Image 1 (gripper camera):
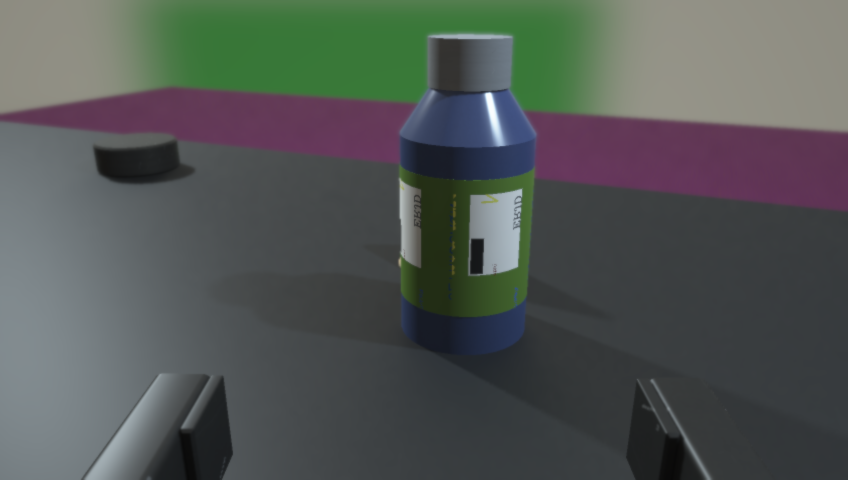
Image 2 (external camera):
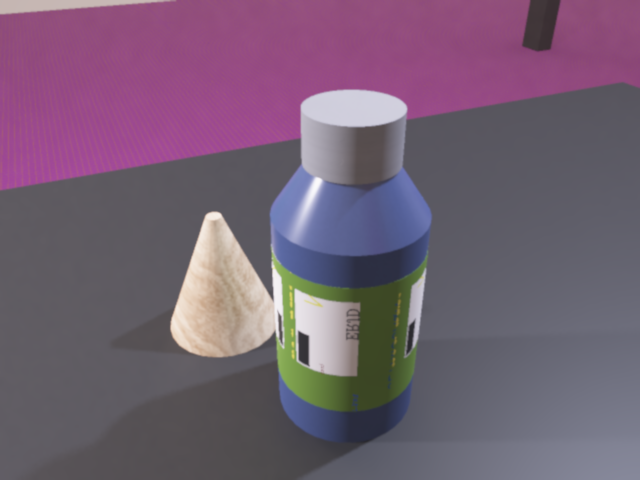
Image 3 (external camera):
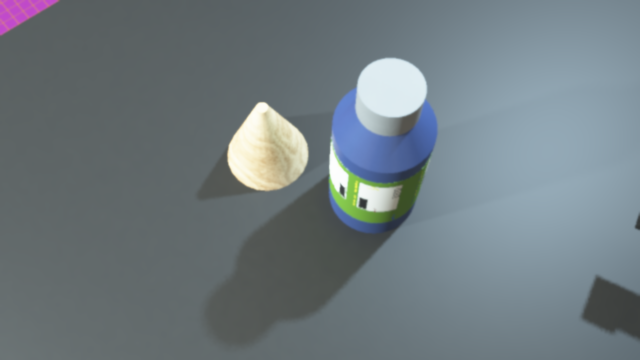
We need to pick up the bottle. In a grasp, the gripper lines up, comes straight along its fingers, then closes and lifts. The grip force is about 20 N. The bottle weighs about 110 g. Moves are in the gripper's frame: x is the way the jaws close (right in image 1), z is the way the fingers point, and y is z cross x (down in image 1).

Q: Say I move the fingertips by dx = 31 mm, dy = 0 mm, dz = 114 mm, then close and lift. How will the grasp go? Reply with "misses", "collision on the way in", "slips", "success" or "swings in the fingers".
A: collision on the way in

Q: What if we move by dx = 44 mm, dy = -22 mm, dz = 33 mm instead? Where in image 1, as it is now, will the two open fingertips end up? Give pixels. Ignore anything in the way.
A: (463, 239) and (799, 240)

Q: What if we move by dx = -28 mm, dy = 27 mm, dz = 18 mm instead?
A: (141, 464) and (467, 467)

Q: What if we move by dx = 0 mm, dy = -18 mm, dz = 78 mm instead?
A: (302, 197) and (558, 198)

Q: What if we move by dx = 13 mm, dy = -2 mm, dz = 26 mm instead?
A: (322, 332) and (657, 335)

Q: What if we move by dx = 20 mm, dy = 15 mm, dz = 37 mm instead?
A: (362, 374) and (663, 376)

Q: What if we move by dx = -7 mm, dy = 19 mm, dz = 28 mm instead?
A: (243, 411) and (556, 413)
